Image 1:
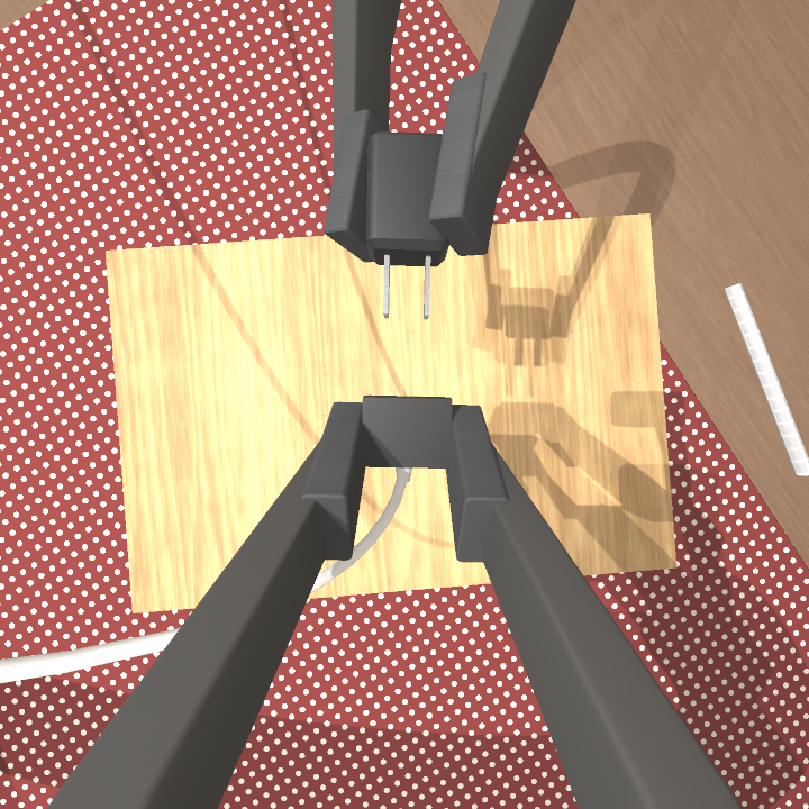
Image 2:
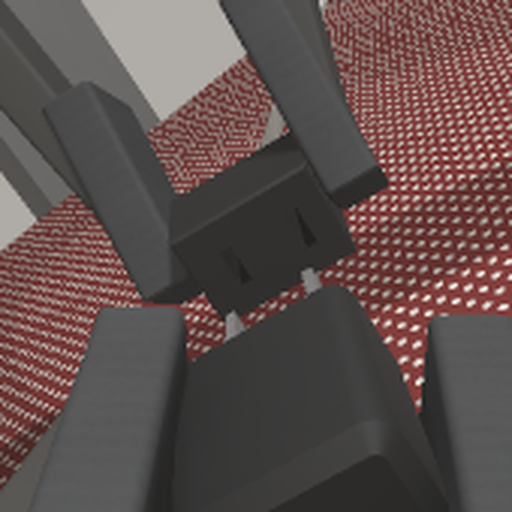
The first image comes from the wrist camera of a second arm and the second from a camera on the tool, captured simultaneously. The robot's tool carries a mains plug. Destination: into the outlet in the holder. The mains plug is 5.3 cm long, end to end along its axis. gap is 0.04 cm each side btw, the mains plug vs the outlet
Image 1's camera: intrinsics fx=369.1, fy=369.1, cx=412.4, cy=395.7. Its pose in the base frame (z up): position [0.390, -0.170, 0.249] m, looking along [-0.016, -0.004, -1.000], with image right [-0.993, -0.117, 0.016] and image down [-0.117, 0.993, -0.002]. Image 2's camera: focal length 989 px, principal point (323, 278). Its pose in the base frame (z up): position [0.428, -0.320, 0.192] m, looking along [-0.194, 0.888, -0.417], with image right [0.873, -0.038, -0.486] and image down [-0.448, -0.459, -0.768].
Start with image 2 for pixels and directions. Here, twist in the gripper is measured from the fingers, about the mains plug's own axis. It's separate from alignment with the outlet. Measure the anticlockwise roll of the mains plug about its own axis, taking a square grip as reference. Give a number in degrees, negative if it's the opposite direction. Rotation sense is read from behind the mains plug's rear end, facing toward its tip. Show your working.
Across its tip, its midline runs from (236, 331) to (321, 283)
Square in the fingers, that would run from (229, 308) to (327, 306)
So it's rolled about 31° anticlockwise
Answer: 31

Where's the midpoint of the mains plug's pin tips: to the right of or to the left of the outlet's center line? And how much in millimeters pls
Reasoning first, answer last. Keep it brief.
Tip at (278, 307), outlet at (268, 247)
Gap along the axis ≈ 24.8 mm
Pushed straight in, it lands at (267, 242)
Its miss has a component of 0.0 px to the left
Scale that way ≈ 6.01 px/mm
Offset = 0.0 / 6.01 = 0.0 mm
Answer: 0.0 mm

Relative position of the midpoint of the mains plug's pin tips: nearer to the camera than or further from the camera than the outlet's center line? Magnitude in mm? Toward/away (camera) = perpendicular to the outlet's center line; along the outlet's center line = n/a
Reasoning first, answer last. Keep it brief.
Image 2: tip at (278, 307), outlet at (268, 247)
Image 1: tip at (406, 317), outlet at (405, 396)
Let g be the gap along the axis, d the offset away from image 2's camera, and s the offset to the right in image 2
s ≈ 0.0 mm
In image 2 it looks 8.8 mm out along the axis: 0.39 g + 0.92 d = 8.8
In image 1 it looks 24.8 mm out along the axis: 1.0 g = 24.8
Solving: g = 24.8 mm, d = -0.9 mm
Answer: 0.9 mm nearer

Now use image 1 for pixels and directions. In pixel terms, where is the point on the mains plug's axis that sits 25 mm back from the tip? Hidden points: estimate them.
(408, 237)

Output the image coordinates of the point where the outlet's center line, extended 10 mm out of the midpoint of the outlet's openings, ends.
(406, 364)

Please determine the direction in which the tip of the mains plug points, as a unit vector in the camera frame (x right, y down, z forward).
[-0.02, 1.00, 0.00]

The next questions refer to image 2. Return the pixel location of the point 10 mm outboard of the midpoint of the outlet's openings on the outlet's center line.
(272, 271)

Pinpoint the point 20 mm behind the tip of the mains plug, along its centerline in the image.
(290, 377)

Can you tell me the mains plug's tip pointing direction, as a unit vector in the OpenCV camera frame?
[-0.12, -0.41, 0.90]

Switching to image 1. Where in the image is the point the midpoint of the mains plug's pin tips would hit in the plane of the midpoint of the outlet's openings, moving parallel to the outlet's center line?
(404, 396)
